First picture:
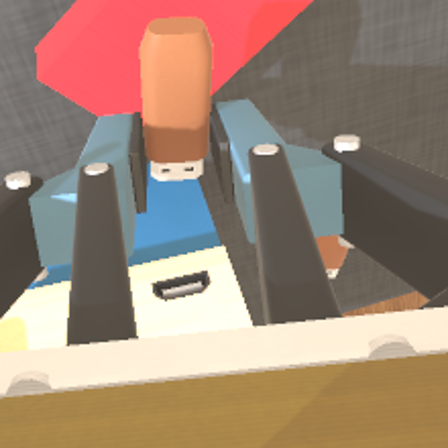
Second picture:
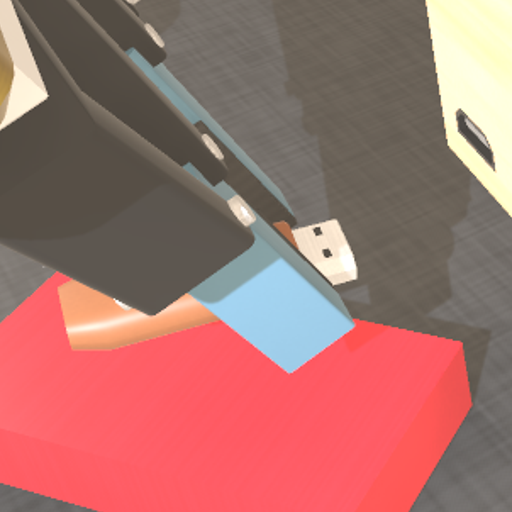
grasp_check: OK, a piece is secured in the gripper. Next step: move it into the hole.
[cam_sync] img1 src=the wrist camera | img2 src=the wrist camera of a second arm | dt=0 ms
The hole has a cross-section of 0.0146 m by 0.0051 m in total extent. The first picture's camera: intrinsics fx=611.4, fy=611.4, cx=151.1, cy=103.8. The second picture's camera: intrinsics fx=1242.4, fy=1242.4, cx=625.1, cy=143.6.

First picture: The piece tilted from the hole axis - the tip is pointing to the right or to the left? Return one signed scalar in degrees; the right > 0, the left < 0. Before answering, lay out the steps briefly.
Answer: Tip at (176, 174)
30 mm back along its center line: (176, 91)
If it were straight, that would be at (165, 86)
The difference has a component of 9.9 px to the right
At about 4.12 px/mm, that's 9.9 / 4.12 = 2.4 mm
Its tail end leans asin(2.4 / 30) = 5° that way, so its tip points to the left
Answer: -5

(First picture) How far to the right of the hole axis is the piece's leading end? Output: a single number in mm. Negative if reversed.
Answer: 2.5

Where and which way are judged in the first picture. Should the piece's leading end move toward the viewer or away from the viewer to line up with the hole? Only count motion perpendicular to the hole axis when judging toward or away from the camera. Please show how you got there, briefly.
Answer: The first picture: tip at (176, 174), hole at (182, 286)
The second picture: tip at (345, 244), hole at (474, 136)
Let g be the gap along the axis, d the offset away from the first picture's camera, and s the offset to the right in the first picture
s ≈ 2.5 mm
In the first picture it looks 29.3 mm out along the axis: 0.58 g + 0.81 d - 0.01 s = 29.3
In the second picture it looks 29.2 mm out along the axis: 0.95 g + 0.2 d + 0.22 s = 29.2
Solving: g = 26.5 mm, d = 17.2 mm
Answer: Toward

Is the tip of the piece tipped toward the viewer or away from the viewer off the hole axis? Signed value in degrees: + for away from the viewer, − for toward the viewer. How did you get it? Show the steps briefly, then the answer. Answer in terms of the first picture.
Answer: If it were straight, the piece would be seen about 45° from end-on
It's seen about 42° from end-on
Its tail end leans 45 - 42 = 3° toward the viewer, so its tip points away from the viewer
Answer: 3

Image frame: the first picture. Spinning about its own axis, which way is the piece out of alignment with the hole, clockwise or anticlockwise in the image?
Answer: It's out clockwise.

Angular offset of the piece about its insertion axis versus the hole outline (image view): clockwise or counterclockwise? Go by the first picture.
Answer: clockwise
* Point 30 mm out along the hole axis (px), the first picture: (172, 213)
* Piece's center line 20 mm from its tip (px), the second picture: (236, 273)
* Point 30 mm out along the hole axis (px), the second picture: (319, 191)
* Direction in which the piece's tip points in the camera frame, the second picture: [0.89, -0.22, 0.39]
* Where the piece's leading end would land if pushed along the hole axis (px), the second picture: (474, 196)
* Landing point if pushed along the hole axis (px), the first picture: (184, 237)
